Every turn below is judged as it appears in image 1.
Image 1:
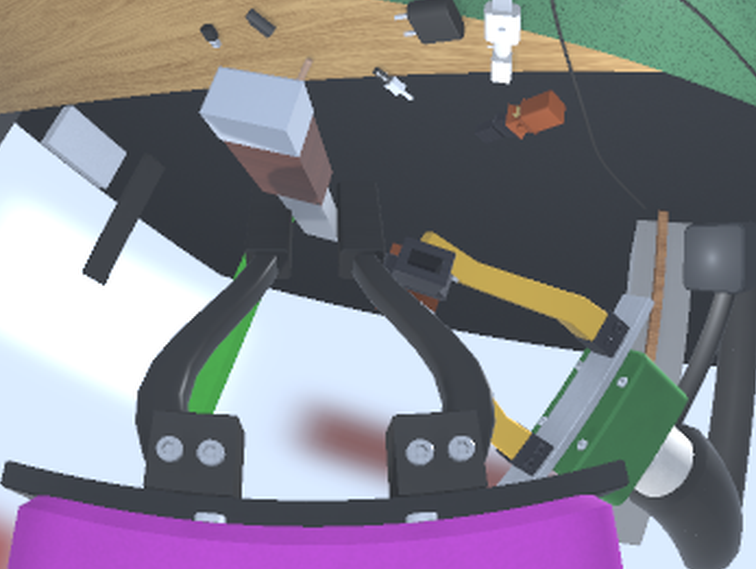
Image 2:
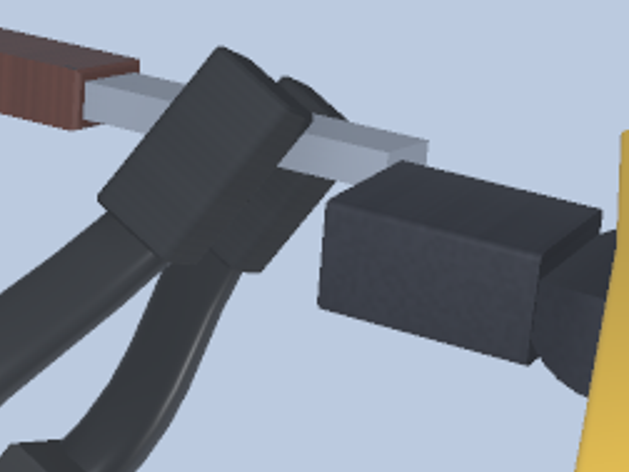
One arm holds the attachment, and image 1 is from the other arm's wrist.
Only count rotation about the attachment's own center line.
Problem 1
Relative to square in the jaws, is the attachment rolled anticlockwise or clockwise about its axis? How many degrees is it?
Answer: anticlockwise, 16.9 degrees
